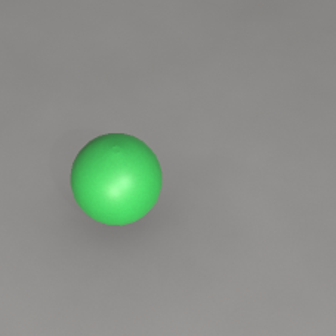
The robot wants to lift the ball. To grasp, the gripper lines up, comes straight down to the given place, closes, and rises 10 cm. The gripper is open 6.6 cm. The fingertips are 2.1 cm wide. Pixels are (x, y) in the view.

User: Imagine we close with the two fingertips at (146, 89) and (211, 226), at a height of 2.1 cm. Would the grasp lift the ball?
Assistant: No
